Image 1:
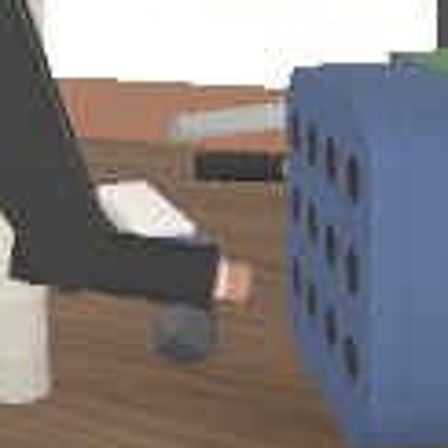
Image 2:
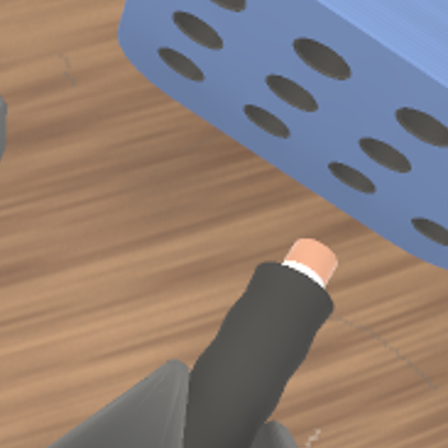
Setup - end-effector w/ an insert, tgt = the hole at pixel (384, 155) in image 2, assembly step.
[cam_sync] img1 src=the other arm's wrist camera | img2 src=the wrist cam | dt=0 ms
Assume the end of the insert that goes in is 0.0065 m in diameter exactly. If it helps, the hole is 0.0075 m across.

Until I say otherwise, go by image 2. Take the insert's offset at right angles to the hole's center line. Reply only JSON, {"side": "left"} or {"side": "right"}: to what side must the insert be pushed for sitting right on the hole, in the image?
{"side": "right"}
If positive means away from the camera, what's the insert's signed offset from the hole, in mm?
+5.9 mm
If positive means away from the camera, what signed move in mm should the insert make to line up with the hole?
-5.9 mm
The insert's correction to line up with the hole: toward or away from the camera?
Toward
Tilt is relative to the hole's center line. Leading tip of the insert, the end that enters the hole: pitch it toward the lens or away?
Toward the lens
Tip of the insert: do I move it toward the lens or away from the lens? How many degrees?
Toward the lens, 12°
